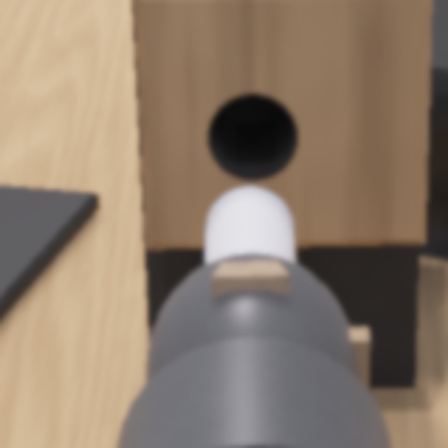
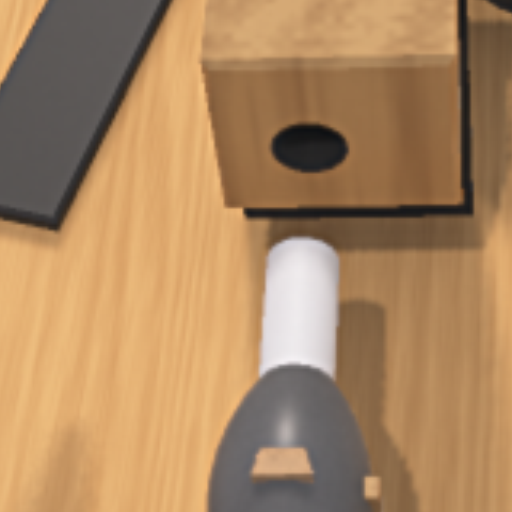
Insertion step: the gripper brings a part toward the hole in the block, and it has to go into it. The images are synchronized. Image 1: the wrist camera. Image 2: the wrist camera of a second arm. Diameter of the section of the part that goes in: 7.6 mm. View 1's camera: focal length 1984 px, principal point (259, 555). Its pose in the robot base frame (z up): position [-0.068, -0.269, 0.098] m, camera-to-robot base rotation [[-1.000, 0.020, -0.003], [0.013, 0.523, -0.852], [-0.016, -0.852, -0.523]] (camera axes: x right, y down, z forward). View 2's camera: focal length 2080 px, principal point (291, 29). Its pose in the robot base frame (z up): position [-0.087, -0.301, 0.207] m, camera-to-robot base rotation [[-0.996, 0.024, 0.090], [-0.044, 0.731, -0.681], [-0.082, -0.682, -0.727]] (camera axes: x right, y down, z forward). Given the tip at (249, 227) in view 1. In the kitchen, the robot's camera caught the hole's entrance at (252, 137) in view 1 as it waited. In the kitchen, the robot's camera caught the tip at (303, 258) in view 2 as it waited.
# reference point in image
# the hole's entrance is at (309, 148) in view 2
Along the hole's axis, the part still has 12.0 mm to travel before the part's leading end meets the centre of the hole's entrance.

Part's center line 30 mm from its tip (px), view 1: (252, 380)
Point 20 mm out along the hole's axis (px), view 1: (255, 220)
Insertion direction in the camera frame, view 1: [-0.01, -0.52, 0.85]
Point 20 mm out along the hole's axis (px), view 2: (301, 299)
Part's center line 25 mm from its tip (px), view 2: (292, 465)
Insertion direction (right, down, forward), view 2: [0.04, -0.73, 0.68]
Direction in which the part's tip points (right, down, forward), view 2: [0.05, -0.73, 0.68]
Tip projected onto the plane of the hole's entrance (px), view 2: (307, 170)
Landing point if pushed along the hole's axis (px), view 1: (248, 178)

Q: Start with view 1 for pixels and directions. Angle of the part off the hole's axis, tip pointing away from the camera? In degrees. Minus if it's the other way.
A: 0

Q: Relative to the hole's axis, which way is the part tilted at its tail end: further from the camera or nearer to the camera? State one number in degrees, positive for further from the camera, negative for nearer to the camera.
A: 0

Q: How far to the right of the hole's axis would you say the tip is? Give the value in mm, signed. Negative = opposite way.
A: -1

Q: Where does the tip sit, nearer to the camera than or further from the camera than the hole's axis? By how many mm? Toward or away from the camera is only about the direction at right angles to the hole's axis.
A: Further, 4 mm

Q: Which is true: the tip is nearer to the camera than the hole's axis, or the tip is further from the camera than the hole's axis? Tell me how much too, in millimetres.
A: Further, 4 mm
